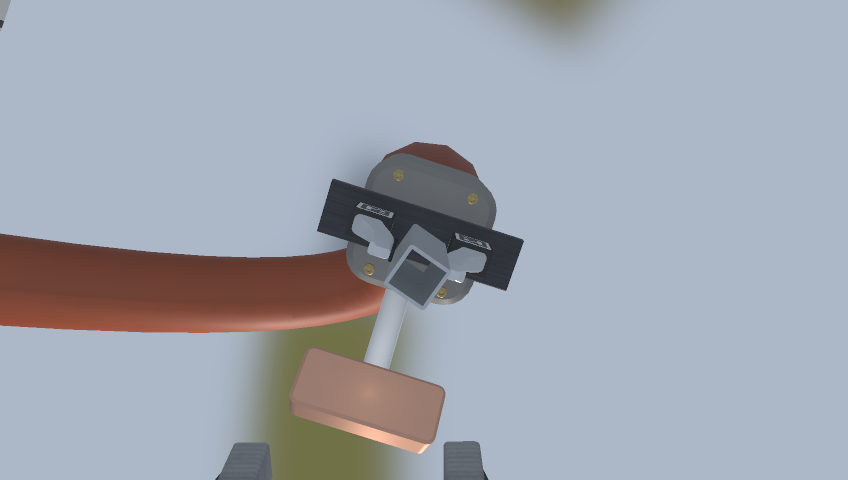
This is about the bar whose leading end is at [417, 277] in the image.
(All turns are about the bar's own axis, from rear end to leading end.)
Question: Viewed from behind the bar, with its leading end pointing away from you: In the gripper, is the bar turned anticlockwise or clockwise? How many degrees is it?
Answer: anticlockwise, 17°
